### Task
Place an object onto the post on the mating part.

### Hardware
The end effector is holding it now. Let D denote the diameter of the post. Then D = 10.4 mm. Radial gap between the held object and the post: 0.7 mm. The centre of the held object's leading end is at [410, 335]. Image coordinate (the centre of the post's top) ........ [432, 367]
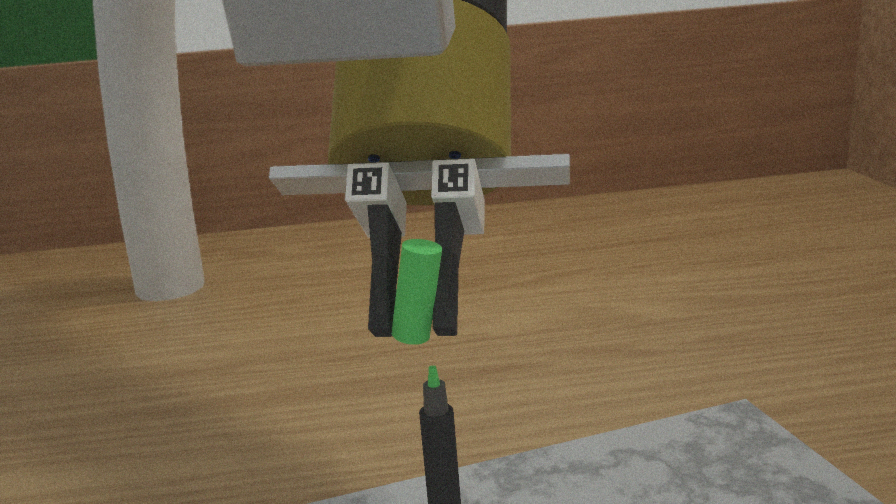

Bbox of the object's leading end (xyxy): [391, 326, 429, 345]
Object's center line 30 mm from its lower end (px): [419, 267]
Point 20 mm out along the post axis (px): [428, 322]
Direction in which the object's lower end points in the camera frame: [-0.13, 0.92, 0.37]
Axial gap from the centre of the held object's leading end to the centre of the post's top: 16 mm
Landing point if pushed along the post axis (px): [414, 371]
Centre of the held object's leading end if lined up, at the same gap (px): [429, 331]
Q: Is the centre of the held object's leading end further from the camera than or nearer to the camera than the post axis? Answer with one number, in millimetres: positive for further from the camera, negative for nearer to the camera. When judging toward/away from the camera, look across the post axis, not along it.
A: -3
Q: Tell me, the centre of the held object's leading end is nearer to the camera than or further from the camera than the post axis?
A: Nearer
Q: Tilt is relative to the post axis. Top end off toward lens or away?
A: toward
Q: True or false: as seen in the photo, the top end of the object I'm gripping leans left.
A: False
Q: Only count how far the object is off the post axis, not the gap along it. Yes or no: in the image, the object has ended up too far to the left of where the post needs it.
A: Yes
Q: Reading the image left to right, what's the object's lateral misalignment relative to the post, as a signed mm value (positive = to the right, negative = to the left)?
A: -8 mm
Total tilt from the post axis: 11.9°
